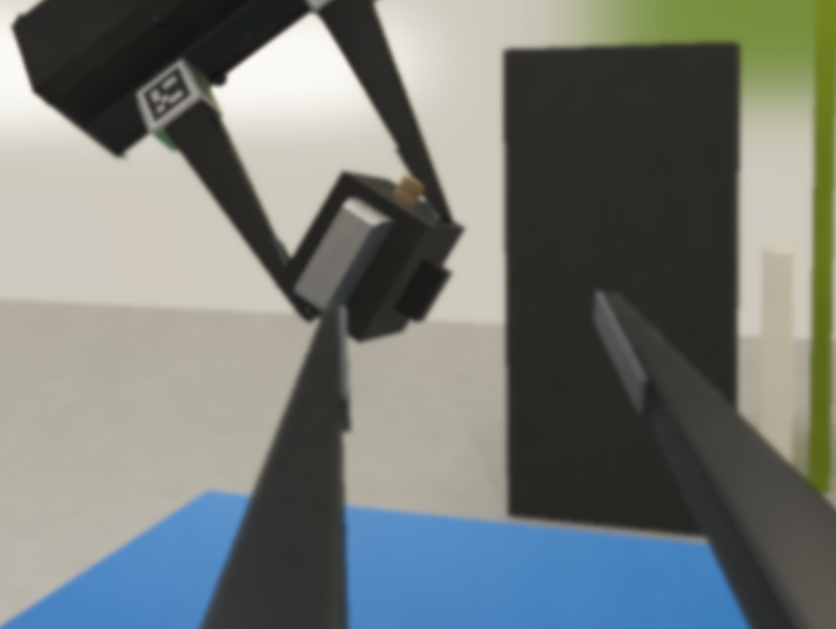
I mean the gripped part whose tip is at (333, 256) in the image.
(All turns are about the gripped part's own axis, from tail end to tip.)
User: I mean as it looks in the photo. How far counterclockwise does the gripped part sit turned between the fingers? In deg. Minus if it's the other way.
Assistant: 23
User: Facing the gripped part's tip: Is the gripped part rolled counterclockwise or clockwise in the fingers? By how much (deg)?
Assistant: counterclockwise, 23 deg
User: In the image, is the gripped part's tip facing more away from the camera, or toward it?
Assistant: toward
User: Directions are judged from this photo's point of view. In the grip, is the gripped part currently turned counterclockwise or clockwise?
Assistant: counterclockwise
